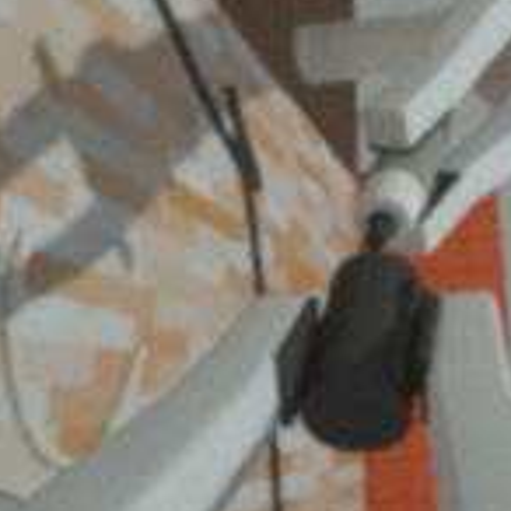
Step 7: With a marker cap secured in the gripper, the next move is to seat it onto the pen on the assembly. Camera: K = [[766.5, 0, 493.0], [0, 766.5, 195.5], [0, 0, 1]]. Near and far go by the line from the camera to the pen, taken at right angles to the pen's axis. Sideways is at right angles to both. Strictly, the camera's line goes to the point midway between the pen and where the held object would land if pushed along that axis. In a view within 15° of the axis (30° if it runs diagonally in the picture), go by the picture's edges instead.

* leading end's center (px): [378, 286]
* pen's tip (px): [374, 243]
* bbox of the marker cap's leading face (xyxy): [331, 250, 425, 320]
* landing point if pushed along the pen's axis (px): [389, 255]
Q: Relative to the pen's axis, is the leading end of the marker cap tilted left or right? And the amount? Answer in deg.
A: left, 7.1°
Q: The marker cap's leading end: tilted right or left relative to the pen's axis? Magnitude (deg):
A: left, 7.1°
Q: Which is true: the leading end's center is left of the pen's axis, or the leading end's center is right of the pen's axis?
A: right
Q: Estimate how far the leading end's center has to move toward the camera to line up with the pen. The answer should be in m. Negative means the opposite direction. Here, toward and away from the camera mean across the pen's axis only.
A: 0.0013
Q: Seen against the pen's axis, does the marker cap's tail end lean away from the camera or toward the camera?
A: away
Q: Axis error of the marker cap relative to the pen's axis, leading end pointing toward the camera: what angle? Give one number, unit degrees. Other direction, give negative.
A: 6.6
